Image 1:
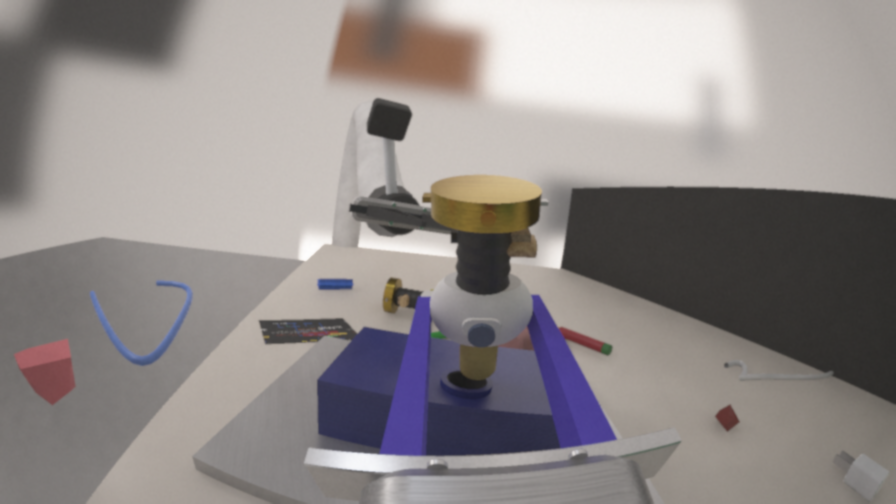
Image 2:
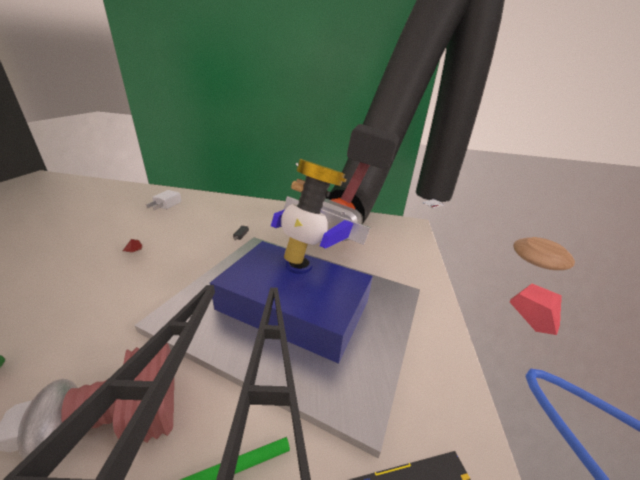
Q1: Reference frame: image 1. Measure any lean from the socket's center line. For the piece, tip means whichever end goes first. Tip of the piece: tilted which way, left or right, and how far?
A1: 5° to the right
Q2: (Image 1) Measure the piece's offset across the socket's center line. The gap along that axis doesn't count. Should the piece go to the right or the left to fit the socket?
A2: It should go to the left.
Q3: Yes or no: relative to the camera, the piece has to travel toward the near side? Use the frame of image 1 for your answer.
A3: Yes
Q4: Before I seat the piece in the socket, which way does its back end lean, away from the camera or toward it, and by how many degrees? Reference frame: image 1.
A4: Toward the camera, by 20 degrees.
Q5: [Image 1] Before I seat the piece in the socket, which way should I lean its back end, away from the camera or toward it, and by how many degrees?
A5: Away from the camera, by 20 degrees.
